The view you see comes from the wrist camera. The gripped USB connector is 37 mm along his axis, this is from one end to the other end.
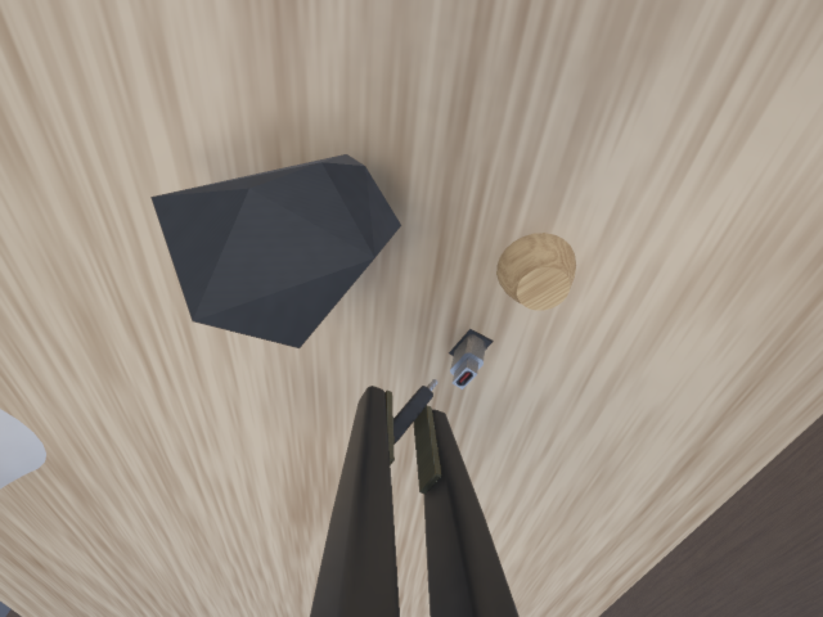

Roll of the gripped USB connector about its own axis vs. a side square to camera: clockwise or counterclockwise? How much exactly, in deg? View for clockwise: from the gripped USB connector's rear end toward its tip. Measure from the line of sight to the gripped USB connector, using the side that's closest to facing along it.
clockwise, 2°

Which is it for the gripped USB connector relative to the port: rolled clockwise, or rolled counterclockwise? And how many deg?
counterclockwise, 1°

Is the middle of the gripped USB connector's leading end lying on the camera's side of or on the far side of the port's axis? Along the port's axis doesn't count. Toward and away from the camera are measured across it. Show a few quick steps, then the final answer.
Tip at (432, 384), port at (464, 378)
Gap along the axis ≈ 11.2 mm
Pushed straight in, it lands at (437, 367)
Its miss has a component of 4.8 px towards the camera
Scale that way ≈ 1.78 px/mm
Offset = 4.8 / 1.78 = 2.7 mm
=> camera's side

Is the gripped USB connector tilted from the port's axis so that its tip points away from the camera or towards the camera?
towards

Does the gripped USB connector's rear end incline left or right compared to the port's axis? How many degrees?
left, 19°

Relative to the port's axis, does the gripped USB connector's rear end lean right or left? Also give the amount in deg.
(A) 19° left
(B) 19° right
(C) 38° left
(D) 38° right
A

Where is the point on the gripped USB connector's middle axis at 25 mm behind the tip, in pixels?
(399, 425)

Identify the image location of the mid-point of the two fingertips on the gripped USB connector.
(403, 407)

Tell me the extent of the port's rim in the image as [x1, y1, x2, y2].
[457, 371, 472, 385]

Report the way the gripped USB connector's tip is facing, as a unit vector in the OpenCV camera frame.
[0.51, -0.47, 0.72]

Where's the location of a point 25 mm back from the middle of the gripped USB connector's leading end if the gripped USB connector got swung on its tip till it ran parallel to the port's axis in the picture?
(420, 430)
